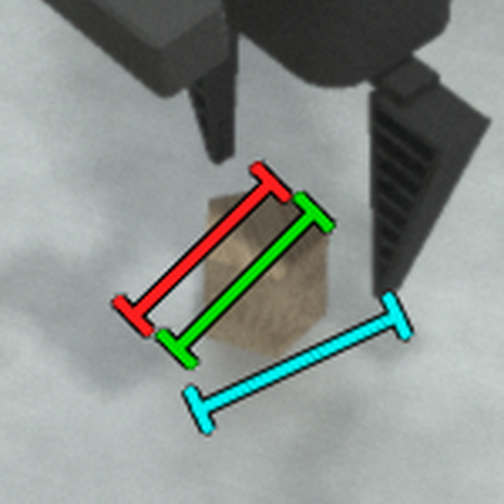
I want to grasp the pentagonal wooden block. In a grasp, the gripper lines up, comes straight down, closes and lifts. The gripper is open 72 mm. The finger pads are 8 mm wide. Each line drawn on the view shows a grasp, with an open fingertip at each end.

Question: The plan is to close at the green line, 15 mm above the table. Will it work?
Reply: Yes.
